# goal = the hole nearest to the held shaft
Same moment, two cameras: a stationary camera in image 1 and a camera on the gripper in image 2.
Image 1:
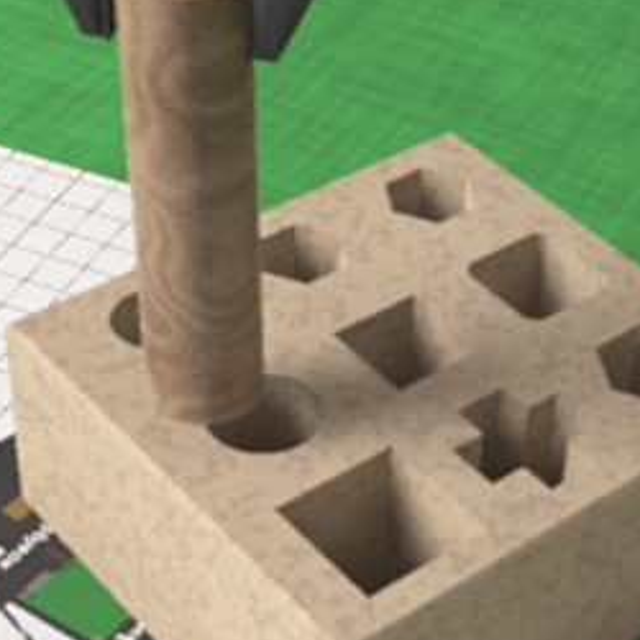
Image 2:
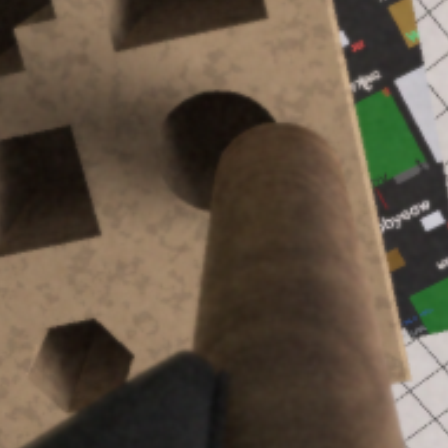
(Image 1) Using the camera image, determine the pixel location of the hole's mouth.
(263, 413)

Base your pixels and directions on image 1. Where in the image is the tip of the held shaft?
(205, 385)

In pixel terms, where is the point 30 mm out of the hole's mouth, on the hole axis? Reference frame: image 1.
(263, 312)

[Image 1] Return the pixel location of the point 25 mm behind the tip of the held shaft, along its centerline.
(201, 297)

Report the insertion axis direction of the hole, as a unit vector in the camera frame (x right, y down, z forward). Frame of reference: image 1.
[-0.07, 0.78, 0.62]

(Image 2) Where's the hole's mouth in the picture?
(220, 152)

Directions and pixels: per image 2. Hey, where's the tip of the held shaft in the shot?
(279, 183)

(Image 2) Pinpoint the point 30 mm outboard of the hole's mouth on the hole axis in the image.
(211, 203)

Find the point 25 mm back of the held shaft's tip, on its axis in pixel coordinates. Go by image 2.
(281, 234)

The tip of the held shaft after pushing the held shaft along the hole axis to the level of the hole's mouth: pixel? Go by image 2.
(278, 167)

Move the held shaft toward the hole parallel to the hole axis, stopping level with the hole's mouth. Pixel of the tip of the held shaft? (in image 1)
(206, 419)

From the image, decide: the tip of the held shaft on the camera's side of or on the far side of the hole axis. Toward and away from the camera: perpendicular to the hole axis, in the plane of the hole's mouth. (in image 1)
camera's side

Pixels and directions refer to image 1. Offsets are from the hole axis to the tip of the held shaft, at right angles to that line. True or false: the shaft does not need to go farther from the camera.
False

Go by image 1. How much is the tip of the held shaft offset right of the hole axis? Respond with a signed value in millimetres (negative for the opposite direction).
-12.9

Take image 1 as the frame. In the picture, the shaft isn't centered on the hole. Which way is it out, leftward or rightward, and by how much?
Leftward, 12.9 mm

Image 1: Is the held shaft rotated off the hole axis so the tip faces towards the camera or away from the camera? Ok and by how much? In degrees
1 degree towards

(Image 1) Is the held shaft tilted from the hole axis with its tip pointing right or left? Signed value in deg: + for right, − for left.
1
